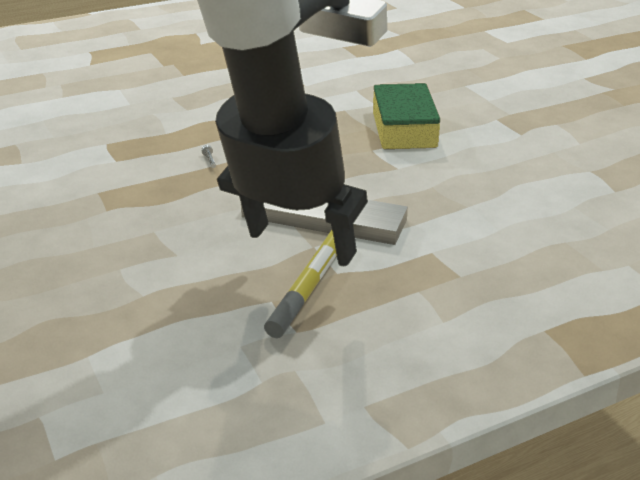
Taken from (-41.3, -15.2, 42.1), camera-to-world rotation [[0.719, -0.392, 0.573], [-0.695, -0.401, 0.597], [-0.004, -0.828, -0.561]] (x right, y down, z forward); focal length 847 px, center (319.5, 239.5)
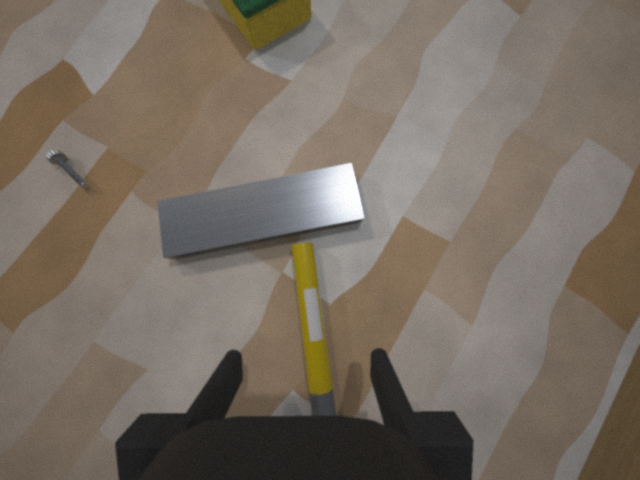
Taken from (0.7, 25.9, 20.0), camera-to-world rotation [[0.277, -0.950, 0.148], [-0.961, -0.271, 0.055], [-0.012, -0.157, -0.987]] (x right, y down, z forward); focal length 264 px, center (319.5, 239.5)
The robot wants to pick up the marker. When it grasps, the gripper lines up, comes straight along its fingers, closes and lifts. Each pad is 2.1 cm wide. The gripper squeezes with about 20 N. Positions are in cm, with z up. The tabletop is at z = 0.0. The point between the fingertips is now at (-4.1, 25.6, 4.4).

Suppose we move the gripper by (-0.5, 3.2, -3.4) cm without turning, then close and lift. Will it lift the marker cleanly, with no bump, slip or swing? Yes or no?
No
